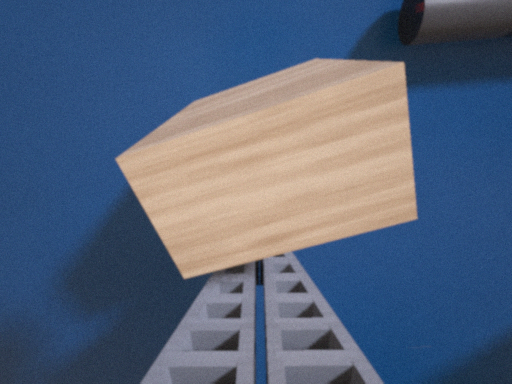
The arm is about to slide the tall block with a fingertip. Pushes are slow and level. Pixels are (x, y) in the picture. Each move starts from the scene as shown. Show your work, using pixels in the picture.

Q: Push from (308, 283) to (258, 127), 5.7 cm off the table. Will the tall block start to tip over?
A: Center of mass: (267, 139)
The push is 5.7 cm up, and the edge of the base is 1.4 cm past the center of mass.
Tipping takes table friction over about 0.2, and most tables have more.
Answer: Yes.

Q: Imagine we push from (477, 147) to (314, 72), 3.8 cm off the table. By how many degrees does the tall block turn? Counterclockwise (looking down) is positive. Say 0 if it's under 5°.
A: Center of mass: (267, 139)
Looking along the push, its line passes 2.0 cm right of the center of mass.
Pushing on the right turns it counterclockwise.
Answer: 25
